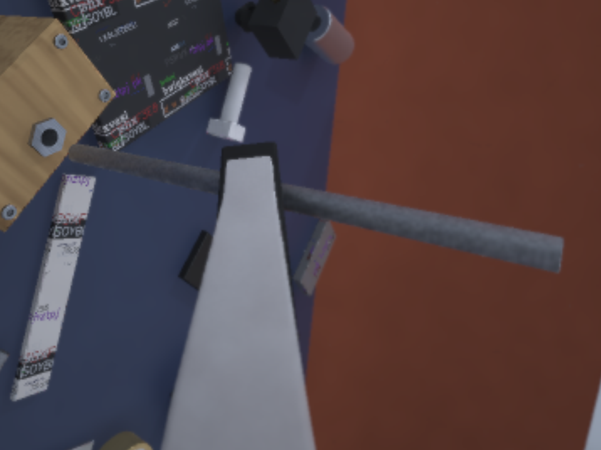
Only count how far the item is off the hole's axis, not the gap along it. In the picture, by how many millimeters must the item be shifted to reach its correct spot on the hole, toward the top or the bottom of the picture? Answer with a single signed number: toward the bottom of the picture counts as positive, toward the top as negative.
-2.4 mm

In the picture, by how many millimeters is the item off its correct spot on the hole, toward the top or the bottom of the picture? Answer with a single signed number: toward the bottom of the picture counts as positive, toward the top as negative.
+2.4 mm

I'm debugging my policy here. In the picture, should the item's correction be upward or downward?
Upward

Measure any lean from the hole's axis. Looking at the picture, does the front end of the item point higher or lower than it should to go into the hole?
lower

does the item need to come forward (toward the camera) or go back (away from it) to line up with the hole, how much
forward, 2.9 mm

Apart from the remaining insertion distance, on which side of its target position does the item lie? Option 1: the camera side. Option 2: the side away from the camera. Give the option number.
2
